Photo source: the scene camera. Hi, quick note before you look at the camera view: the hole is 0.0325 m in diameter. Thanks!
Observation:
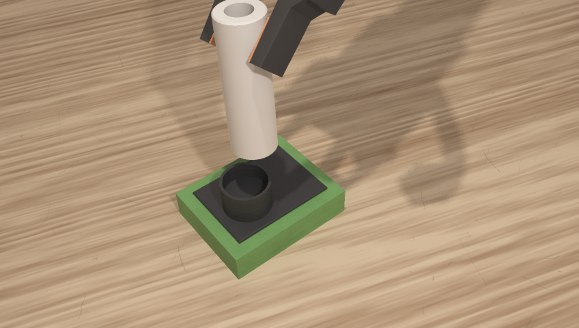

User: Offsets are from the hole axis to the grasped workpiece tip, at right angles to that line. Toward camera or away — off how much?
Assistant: 9 mm away from the camera.
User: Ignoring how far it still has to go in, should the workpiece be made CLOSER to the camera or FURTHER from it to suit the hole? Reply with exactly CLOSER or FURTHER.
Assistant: CLOSER
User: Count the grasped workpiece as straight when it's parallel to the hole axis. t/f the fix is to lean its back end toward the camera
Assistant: true
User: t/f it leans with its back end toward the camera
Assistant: false
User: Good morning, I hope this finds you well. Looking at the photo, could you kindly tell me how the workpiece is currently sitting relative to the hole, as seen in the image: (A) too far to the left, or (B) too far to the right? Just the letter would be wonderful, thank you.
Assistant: B
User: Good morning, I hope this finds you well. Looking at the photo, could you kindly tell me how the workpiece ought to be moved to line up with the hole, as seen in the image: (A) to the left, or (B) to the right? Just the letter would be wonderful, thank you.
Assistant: A
